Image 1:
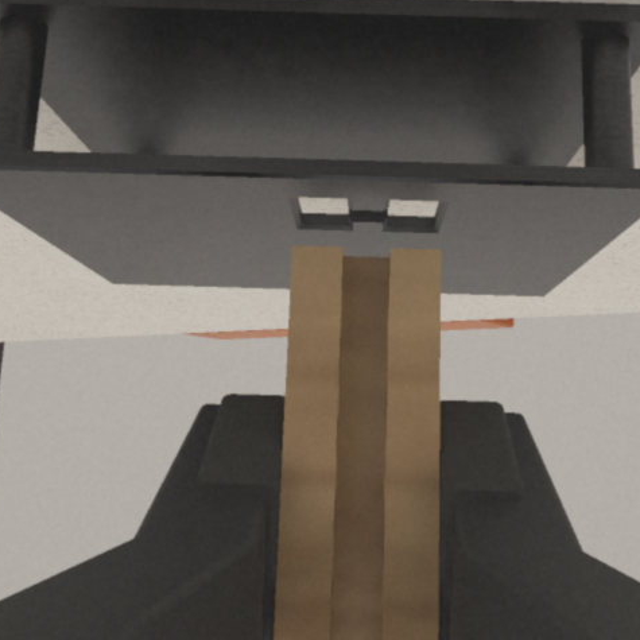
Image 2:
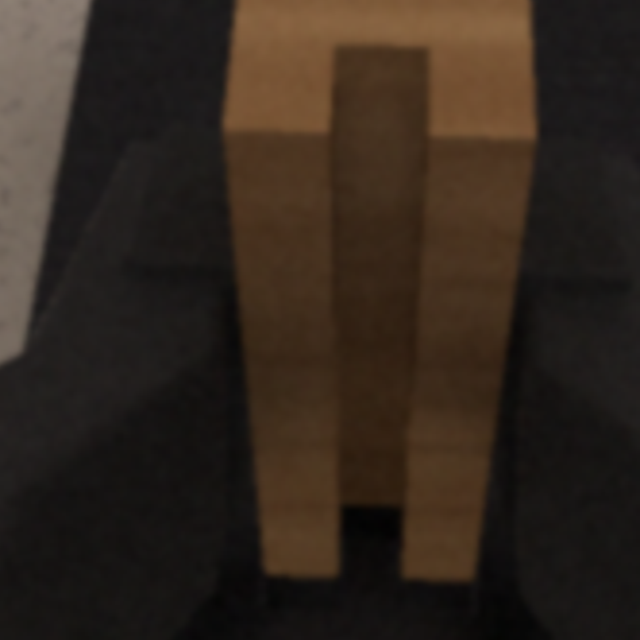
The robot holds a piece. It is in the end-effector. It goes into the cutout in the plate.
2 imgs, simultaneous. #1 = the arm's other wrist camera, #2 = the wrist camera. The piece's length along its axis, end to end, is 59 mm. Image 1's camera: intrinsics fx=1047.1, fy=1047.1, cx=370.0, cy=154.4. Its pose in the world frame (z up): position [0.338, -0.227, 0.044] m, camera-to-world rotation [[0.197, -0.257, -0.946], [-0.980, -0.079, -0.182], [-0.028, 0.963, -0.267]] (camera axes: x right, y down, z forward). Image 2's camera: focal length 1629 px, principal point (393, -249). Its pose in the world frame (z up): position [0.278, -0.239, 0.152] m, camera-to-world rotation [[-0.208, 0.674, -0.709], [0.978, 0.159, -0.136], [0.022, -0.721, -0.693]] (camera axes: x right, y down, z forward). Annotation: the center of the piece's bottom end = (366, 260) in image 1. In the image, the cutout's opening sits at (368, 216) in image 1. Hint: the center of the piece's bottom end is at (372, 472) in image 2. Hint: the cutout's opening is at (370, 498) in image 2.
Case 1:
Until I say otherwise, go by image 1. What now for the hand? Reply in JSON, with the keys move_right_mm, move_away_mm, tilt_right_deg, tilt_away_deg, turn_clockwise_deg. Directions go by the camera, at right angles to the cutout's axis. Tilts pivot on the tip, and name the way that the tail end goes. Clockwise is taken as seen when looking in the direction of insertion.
{"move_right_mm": 0.1, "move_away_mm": 0.0, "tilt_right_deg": 0, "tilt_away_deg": 0, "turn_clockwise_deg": 0}
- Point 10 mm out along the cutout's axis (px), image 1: (365, 306)
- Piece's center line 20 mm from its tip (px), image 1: (361, 449)
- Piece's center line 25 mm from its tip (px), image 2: (375, 317)
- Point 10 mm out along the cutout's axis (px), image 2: (372, 444)
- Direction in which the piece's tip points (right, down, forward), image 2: [-0.02, 0.72, 0.70]
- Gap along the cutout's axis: 5 mm
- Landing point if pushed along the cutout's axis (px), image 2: (371, 498)
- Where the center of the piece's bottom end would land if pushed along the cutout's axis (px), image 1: (367, 216)
